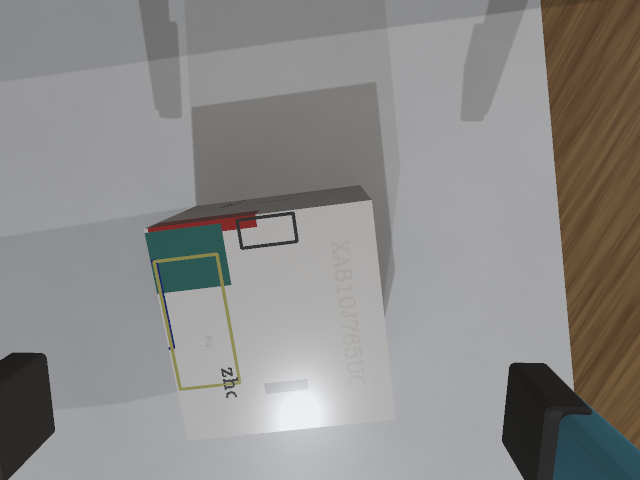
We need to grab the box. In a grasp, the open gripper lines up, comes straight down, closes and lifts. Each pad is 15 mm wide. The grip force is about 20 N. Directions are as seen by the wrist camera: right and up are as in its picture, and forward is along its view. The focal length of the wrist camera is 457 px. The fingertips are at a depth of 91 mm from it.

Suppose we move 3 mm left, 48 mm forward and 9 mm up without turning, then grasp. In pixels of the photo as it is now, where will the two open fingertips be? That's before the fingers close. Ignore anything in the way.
(134, 310) and (430, 316)

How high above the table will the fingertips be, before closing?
45 mm

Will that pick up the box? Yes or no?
Yes

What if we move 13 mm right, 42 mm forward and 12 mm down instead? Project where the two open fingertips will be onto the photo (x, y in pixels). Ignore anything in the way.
(181, 387) and (492, 394)

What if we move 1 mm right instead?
(59, 393) and (511, 403)
